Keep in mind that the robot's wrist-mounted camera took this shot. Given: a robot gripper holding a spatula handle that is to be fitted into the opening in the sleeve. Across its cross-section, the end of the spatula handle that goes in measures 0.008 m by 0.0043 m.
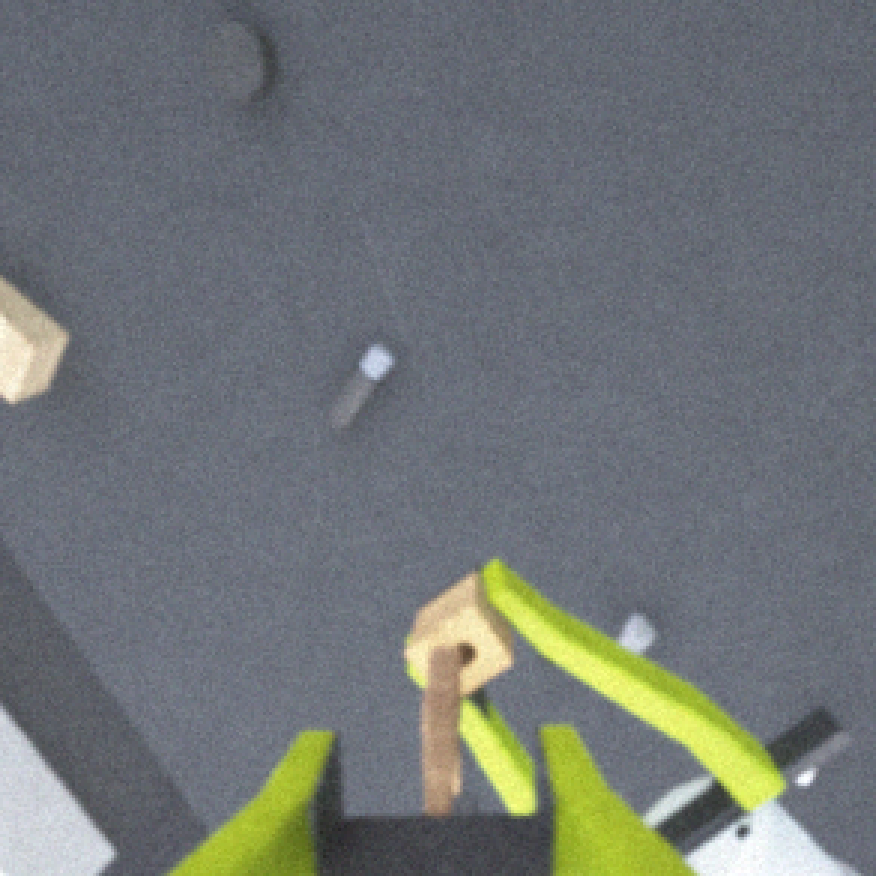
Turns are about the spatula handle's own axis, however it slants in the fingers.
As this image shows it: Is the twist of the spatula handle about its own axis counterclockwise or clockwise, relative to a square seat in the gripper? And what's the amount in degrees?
0°

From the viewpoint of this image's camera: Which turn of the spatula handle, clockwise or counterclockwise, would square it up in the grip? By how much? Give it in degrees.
0°
